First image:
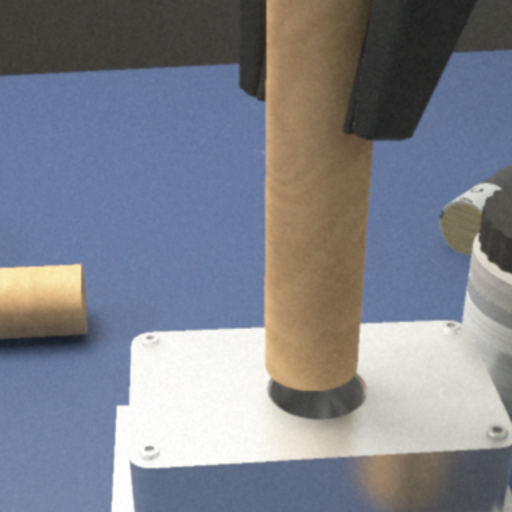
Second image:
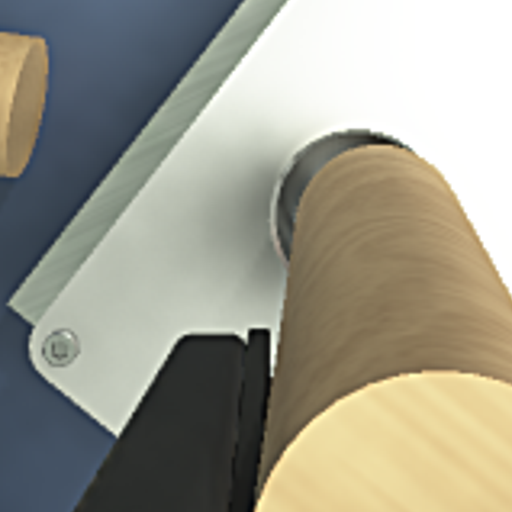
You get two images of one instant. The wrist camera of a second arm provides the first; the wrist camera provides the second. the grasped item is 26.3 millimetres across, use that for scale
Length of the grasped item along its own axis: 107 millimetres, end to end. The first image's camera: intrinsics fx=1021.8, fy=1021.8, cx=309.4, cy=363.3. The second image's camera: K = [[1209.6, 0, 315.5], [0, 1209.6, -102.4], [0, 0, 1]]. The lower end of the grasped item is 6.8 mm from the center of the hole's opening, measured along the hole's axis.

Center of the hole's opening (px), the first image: (317, 388)
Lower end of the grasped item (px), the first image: (311, 363)
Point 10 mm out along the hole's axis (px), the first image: (318, 359)
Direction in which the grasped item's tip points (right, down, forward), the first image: [-0.03, 0.82, 0.57]
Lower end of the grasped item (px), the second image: (379, 230)
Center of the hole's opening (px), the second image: (358, 217)
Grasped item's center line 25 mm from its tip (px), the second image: (387, 270)
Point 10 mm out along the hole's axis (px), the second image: (359, 231)
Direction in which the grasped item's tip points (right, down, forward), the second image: [0.01, 0.06, 1.00]
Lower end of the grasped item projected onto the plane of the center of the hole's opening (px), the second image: (378, 221)
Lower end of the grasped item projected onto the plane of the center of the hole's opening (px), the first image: (310, 383)
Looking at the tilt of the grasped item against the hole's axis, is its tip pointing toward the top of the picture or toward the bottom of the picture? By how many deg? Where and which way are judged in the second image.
0 degrees
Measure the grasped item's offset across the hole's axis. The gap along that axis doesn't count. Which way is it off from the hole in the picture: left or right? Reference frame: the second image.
Right
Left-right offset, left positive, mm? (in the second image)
-3.2 mm
